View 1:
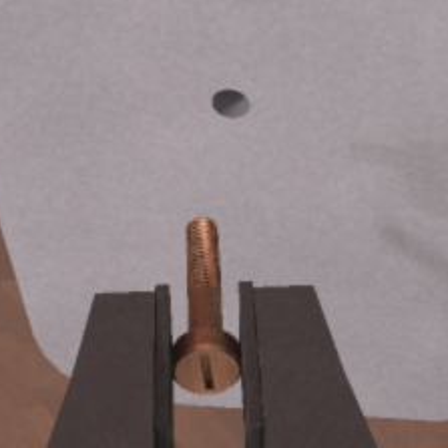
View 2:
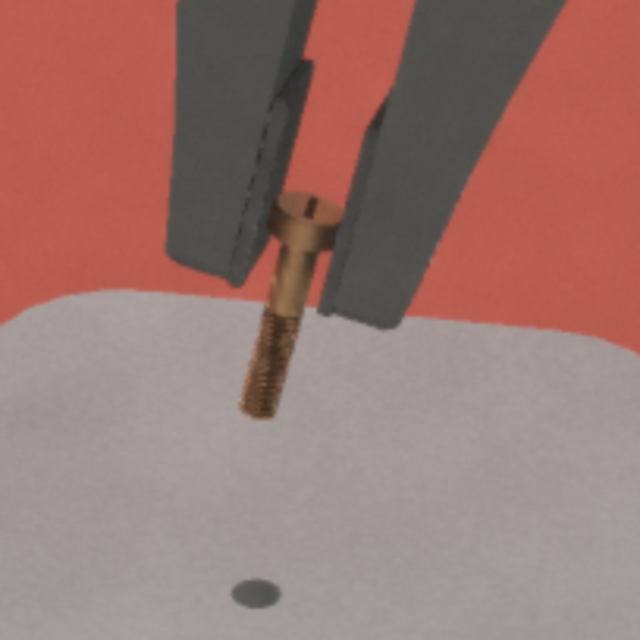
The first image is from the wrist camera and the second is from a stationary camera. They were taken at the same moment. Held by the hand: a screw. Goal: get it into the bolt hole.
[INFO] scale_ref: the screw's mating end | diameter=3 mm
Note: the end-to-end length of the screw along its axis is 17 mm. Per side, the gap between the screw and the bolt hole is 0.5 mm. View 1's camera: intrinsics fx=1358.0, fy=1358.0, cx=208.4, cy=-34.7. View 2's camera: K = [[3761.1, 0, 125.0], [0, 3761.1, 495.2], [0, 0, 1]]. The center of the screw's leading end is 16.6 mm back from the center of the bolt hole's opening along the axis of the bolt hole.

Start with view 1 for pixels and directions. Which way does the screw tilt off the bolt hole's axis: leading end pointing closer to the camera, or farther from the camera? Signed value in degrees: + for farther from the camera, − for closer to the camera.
9
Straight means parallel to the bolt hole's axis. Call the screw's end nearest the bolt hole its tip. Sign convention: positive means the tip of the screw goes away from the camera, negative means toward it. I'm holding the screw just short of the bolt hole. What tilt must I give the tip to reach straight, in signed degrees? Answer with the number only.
-9
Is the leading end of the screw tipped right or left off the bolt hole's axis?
left
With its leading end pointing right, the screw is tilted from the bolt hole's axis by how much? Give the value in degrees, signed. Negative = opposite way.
-9
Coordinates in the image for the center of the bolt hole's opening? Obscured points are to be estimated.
(230, 103)
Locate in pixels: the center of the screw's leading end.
(202, 228)
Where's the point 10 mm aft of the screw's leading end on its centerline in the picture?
(204, 308)
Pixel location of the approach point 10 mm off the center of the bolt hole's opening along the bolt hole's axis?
(215, 176)
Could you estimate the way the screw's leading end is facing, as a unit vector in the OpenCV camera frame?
[-0.03, -0.50, 0.87]
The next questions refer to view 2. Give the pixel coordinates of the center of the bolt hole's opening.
(256, 593)
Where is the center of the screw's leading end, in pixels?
(257, 411)
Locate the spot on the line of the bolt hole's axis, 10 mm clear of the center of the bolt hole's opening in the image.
(258, 485)
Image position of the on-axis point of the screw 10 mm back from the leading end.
(288, 294)
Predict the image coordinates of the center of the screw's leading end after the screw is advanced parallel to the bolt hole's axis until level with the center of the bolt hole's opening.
(253, 593)
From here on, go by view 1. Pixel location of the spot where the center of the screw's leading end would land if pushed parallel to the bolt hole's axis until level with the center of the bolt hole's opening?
(228, 103)
